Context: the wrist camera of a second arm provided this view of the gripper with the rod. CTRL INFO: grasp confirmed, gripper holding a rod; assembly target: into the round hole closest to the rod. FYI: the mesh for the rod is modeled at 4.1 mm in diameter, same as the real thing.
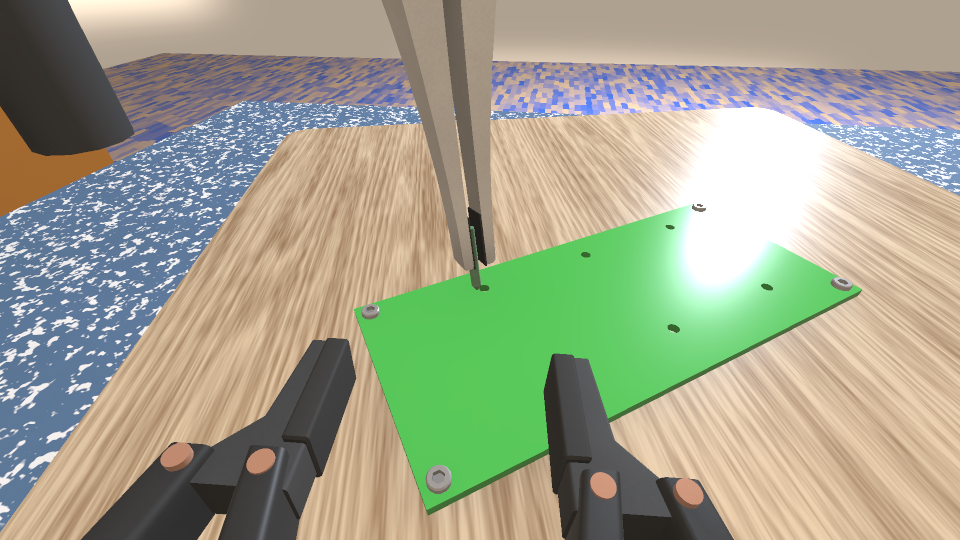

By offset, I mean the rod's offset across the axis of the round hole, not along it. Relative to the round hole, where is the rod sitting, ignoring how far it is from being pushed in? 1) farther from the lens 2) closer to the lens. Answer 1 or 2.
2

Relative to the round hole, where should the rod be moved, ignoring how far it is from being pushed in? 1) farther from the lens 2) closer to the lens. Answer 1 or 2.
1

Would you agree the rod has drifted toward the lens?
Yes

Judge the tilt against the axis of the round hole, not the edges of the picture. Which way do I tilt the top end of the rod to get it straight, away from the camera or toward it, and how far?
Toward the camera, 11 degrees

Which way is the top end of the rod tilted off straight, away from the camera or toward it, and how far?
Away from the camera, 11 degrees

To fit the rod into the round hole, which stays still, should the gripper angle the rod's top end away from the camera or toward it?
Angle the top end 11 degrees toward the camera.

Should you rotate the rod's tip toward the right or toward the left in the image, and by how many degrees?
Toward the left, 6°

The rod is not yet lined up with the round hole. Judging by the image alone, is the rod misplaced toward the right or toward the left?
Toward the left

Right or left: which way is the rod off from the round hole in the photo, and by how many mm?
Left, 3 mm
